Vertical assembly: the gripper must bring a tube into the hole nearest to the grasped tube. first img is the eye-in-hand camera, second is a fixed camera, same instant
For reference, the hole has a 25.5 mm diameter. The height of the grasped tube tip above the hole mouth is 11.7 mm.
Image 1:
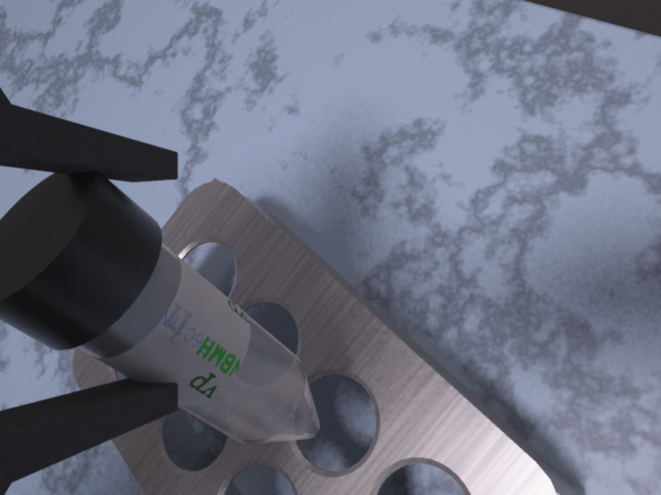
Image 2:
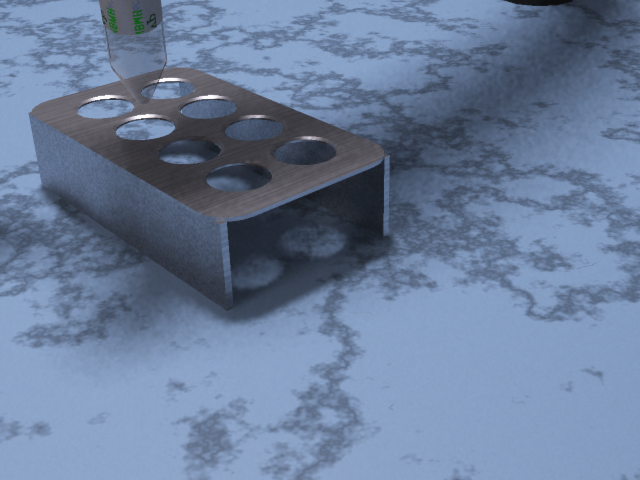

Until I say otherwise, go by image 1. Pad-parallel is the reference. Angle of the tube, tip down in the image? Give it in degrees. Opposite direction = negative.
35

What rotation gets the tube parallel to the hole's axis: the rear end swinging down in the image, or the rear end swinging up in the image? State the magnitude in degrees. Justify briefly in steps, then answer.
Tip at [309, 427]
50 mm back along its center line: [179, 335]
If it were straight, that would be at [178, 420]
The difference has a component of 87.4 px up in the image
At about 5.37 px/mm, that's 87.4 / 5.37 = 16.3 mm
Its rear end leans asin(16.3 / 50) = 19° that way, so its tip points down in the image
So: 19 degrees down

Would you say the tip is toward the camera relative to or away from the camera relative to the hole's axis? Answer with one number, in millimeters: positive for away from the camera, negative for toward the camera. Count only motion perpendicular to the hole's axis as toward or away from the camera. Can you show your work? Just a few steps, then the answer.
Image 1: tip at [309, 427], hole at [331, 421]
Image 2: tip at [143, 99], hole at [145, 126]
Let g be the gap along the axis, d the offset away from image 1's camera, and s the offset downward in image 1
s ≈ 1.9 mm
In image 1 it looks 5.4 mm out along the axis: 0.45 g + 0.89 d - 0.01 s = 5.4
In image 2 it looks 11.5 mm out along the axis: 0.93 g - 0.13 d + 0.35 s = 11.5
Solving: g = 11.7 mm, d = 0.2 mm
So: 0.2

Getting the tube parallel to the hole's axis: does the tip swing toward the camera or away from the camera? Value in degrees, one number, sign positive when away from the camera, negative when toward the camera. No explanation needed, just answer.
6
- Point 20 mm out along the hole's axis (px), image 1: [294, 418]
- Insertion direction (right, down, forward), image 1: [0.44, 0.28, 0.85]
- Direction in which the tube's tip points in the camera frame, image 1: [0.49, 0.57, 0.66]
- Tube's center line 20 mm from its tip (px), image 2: [138, 62]
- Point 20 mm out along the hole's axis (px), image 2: [139, 82]
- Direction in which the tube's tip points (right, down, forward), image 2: [-0.04, 0.65, 0.76]
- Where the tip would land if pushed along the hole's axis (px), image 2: [147, 125]
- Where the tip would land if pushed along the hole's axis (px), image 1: [330, 428]

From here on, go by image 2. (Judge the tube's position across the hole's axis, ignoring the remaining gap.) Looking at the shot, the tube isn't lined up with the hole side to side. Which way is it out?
Right

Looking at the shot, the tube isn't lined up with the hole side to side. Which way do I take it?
Left

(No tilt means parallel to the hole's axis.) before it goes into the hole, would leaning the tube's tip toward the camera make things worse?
no
